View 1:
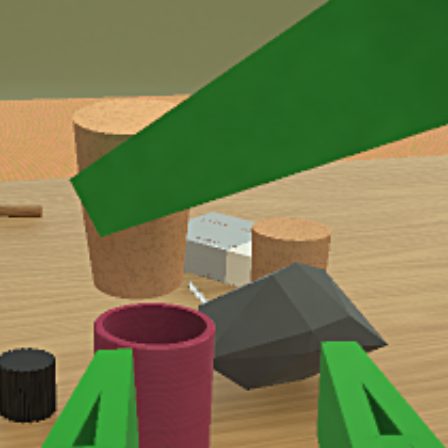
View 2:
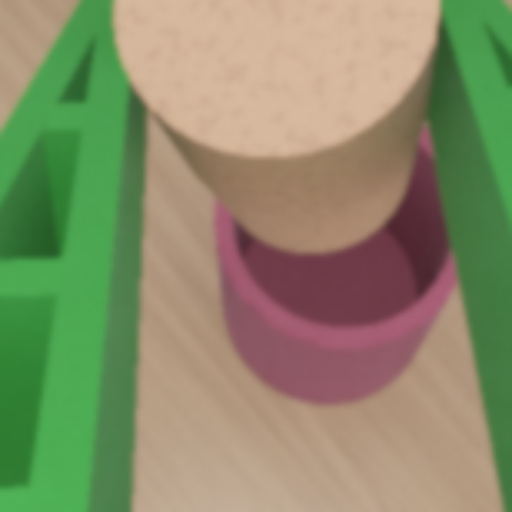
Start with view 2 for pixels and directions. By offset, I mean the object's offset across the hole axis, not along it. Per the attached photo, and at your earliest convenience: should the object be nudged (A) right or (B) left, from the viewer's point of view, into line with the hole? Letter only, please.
A
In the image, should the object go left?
No
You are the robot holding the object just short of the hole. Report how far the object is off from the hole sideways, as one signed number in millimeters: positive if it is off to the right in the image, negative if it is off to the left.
-4.8 mm
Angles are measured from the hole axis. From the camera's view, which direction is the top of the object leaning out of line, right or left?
Left
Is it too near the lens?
No
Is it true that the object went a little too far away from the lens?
Yes
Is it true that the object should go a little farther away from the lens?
No
